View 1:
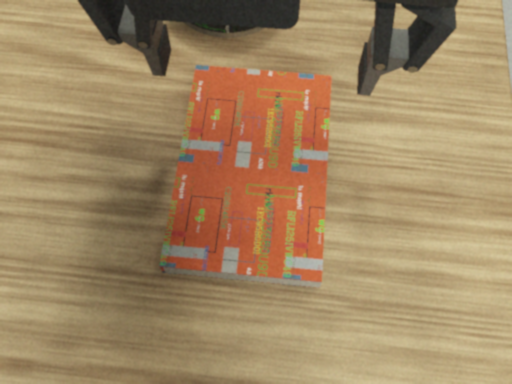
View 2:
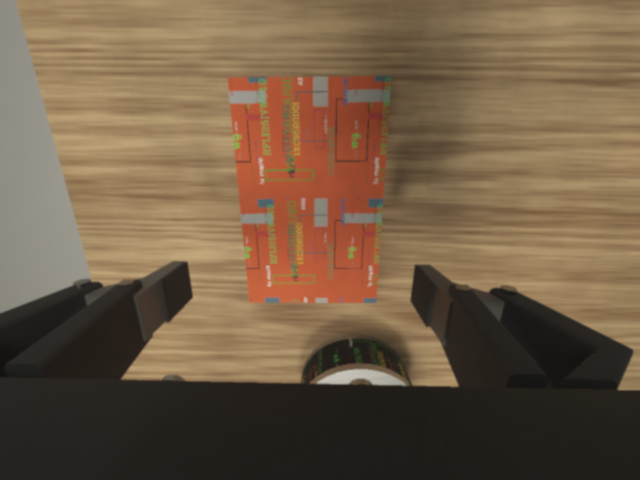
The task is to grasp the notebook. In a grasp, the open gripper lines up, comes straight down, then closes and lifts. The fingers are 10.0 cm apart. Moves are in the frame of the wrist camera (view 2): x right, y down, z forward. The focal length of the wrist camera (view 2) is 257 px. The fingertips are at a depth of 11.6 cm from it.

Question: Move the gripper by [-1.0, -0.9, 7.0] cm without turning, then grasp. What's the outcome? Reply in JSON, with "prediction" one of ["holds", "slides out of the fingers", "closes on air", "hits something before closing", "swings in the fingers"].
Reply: {"prediction": "hits something before closing"}
